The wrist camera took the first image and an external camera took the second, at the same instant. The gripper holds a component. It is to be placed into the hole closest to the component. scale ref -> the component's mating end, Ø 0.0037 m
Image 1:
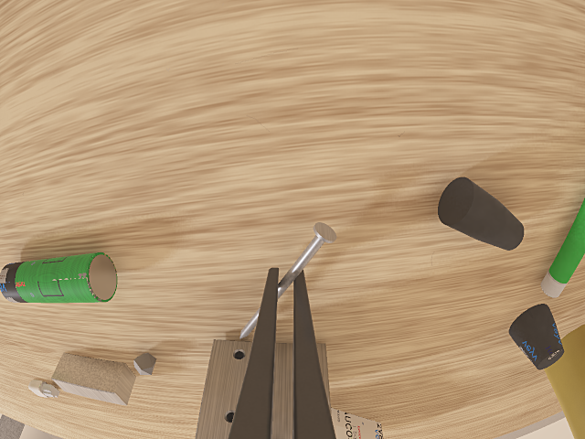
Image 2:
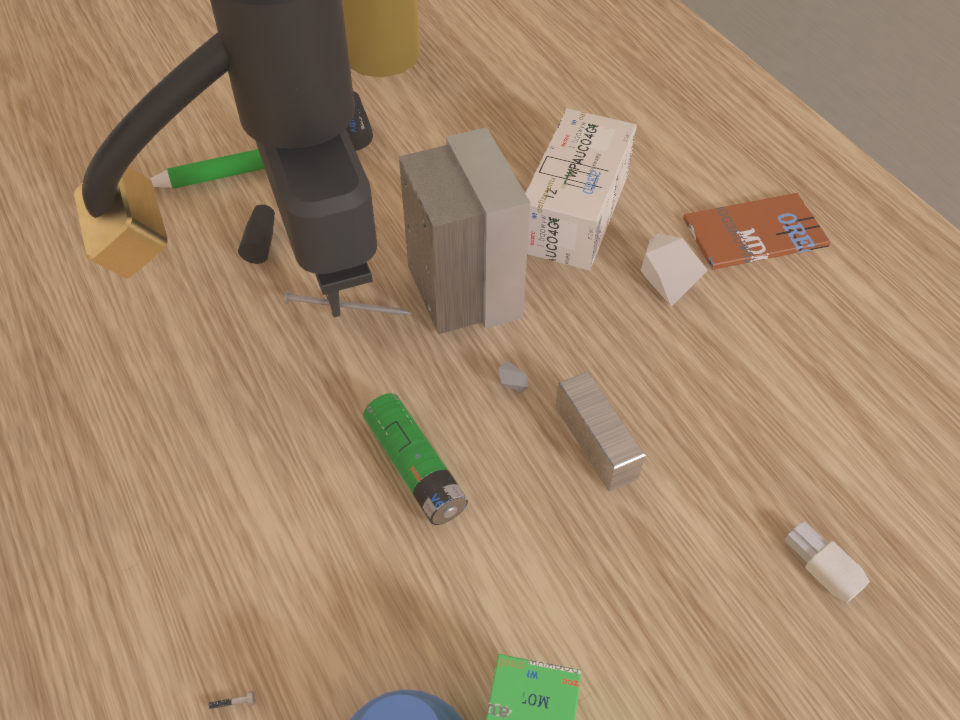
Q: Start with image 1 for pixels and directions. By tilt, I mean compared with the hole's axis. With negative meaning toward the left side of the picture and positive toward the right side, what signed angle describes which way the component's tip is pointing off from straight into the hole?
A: -25°

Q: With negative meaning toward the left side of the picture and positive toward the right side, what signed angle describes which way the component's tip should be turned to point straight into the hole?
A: +25°

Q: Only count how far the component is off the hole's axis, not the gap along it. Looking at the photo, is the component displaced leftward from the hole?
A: No

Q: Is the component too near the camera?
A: No

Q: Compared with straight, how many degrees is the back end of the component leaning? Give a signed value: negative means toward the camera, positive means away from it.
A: -10°
